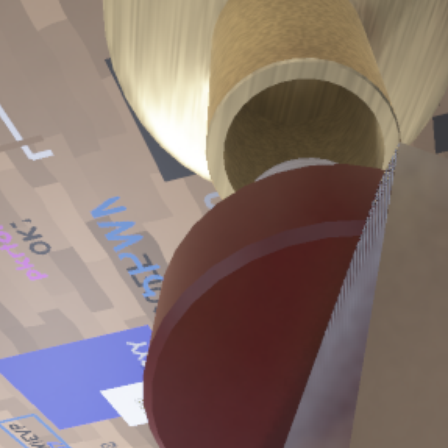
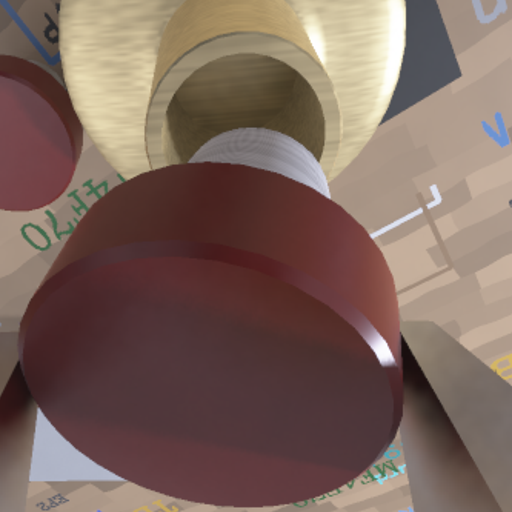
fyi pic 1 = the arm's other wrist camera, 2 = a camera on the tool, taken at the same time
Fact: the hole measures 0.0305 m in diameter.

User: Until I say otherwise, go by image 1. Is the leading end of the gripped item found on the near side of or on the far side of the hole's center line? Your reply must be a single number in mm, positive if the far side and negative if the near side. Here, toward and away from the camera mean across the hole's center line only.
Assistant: 0.1
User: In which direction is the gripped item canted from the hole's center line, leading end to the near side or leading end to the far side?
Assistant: Far side
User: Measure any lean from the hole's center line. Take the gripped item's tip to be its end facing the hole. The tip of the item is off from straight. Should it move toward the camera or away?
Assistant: toward
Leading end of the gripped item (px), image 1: (308, 229)
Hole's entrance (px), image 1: (305, 159)
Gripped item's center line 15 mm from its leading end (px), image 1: (317, 273)
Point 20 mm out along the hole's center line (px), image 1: (314, 224)
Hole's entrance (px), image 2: (243, 142)
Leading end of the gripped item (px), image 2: (254, 200)
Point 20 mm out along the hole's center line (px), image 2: (250, 191)
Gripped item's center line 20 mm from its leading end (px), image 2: (235, 275)
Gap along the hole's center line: 20.9 mm
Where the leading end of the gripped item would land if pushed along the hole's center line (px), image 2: (246, 147)
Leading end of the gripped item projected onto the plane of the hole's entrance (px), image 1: (298, 161)
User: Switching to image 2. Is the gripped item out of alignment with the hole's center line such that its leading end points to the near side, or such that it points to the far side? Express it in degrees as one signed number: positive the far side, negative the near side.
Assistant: -2
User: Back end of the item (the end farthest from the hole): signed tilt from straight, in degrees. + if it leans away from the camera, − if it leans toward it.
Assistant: 2°
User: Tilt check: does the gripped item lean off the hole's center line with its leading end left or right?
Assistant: Right
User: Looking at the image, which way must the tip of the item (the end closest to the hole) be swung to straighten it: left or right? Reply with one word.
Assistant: left
